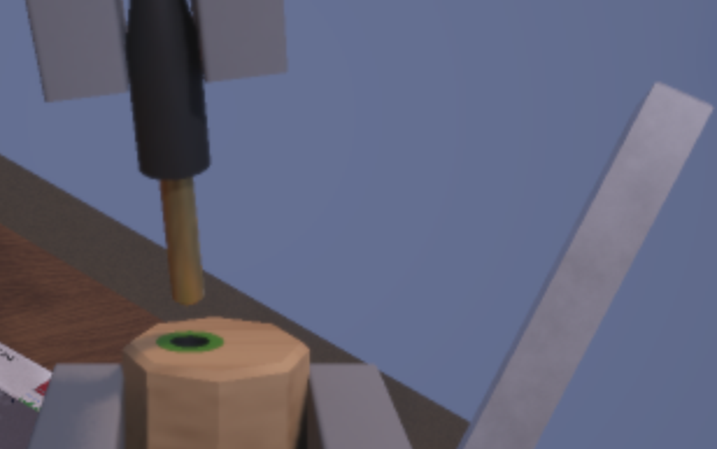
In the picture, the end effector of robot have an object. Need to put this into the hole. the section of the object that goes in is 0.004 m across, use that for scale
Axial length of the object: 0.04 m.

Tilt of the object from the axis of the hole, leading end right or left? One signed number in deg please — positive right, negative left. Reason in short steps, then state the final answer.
Leading end at [188, 299]
30 mm back along its center line: [164, 66]
If it were straight, that would be at [188, 51]
The difference has a component of 23.2 px left
At about 8.74 px/mm, that's 23.2 / 8.74 = 2.7 mm
Its back end leans asin(2.7 / 30) = 5° that way, so its leading end points right
Answer: 5

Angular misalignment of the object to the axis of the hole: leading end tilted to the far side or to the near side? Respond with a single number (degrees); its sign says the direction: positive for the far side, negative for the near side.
16

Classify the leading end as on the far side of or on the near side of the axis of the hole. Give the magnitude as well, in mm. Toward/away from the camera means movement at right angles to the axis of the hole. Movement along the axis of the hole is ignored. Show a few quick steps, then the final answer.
Leading end at [188, 299], hole at [189, 341]
Gap along the axis ≈ 4.3 mm
Pushed straight in, it lands at [188, 333]
Its miss has a component of 8.3 px to the far side
Scale that way ≈ 2.59 px/mm
Offset = 8.3 / 2.59 = 3.2 mm
Answer: far side, 3.2 mm

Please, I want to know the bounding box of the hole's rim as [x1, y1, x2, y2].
[169, 335, 209, 348]

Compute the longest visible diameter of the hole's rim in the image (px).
40 px

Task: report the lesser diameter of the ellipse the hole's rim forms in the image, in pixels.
13 px

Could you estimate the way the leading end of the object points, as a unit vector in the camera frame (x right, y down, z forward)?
[0.09, 0.92, 0.38]
